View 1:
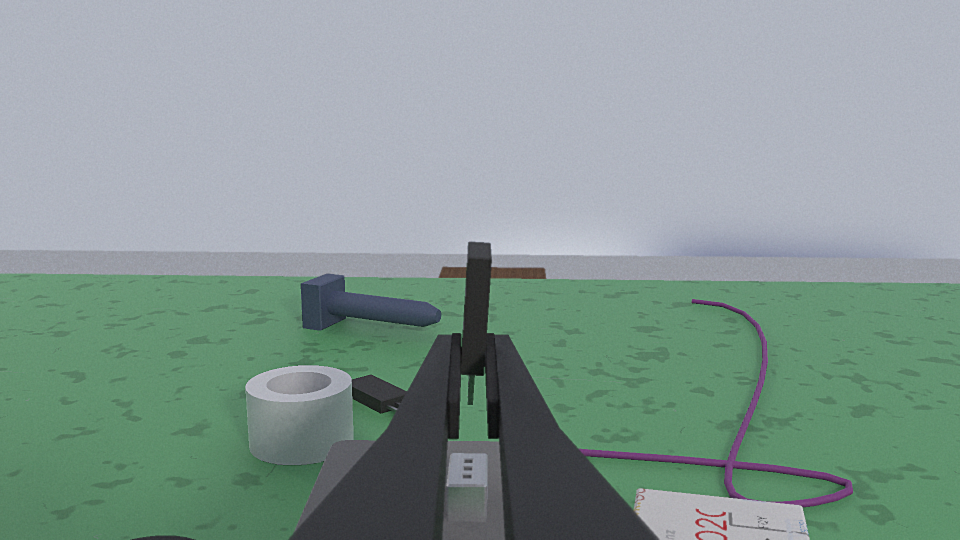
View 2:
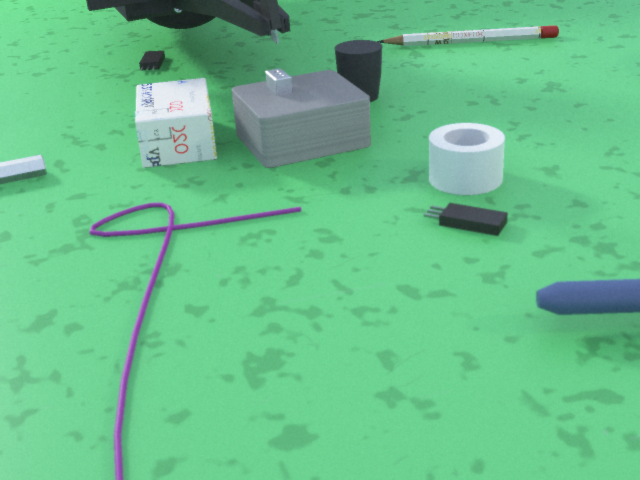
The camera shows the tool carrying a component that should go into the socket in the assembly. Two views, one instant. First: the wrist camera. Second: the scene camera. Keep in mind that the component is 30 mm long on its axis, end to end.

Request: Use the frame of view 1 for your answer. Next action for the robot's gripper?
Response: Swing the component's rear end 3 deg left and 3 deg away from the camera, pivoting on its tip. Shift the component 0.6 mm left and 0.5 mm towards the camera. Then slide it straight in.
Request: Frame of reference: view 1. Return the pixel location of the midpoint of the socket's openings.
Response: (467,468)
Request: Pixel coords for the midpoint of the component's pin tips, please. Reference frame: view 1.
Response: (470,396)
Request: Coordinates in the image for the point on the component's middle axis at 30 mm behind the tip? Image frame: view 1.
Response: (479,251)
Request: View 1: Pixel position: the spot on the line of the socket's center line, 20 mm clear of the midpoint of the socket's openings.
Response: (467,374)
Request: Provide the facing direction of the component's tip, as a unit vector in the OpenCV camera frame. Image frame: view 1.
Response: [-0.06, 0.96, 0.28]
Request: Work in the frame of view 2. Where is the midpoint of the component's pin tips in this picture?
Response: (275,41)
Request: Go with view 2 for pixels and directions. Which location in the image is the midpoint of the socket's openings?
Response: (278,73)
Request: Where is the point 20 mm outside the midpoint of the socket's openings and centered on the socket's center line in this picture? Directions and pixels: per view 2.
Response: (274,31)
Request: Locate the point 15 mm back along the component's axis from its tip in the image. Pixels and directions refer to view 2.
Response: (269,8)
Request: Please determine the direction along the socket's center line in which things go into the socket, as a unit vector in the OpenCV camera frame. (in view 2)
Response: [0.05, 0.87, 0.49]
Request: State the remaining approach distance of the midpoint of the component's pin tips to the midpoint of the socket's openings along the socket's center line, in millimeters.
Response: 15.2 mm
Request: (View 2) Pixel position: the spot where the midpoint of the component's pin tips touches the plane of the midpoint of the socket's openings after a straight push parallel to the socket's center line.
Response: (277,74)
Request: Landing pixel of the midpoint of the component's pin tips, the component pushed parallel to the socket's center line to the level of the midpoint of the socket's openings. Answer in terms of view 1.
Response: (470,466)
